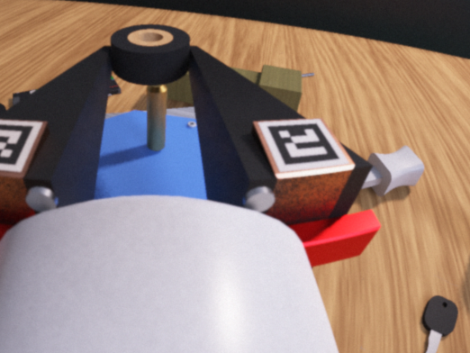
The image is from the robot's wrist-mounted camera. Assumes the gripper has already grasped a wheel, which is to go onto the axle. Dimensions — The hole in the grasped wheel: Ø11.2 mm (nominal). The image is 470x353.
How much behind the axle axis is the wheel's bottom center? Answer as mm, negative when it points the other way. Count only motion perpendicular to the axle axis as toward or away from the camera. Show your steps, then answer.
Bottom at (150, 67), axle at (156, 84)
Gap along the axis ≈ 10.8 mm
Pushed straight on, it lands at (150, 88)
Its miss has a component of 4.3 px toward the viewer
Scale that way ≈ 1.07 px/mm
Offset = 4.3 / 1.07 = 4.0 mm
Answer: -4.0
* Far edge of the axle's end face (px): (156, 81)
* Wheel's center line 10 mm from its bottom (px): (150, 46)
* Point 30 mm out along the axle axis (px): (157, 23)
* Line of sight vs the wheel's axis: 63°
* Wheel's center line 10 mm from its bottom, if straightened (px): (150, 46)
